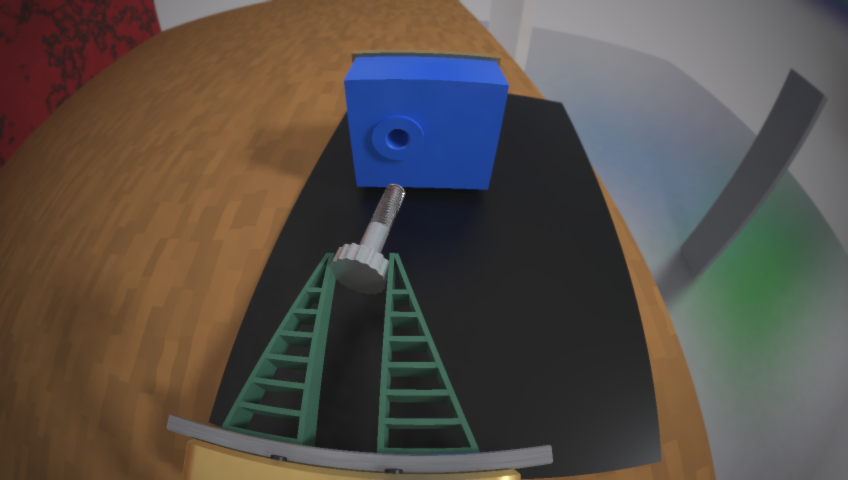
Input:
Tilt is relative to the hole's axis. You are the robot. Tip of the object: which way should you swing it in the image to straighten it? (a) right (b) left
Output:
b
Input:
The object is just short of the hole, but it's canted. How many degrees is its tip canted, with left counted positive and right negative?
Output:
-13°
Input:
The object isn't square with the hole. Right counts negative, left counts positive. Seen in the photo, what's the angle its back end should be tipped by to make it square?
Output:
-13°
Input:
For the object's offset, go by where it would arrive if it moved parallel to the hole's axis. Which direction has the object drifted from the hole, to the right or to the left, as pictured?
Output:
It has drifted to the right.
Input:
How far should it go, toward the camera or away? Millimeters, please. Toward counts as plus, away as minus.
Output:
+13.8 mm
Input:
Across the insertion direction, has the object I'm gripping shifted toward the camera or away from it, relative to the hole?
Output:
It has shifted away from the camera.
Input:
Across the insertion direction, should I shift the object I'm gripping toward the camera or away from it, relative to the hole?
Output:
I should shift it toward the camera.
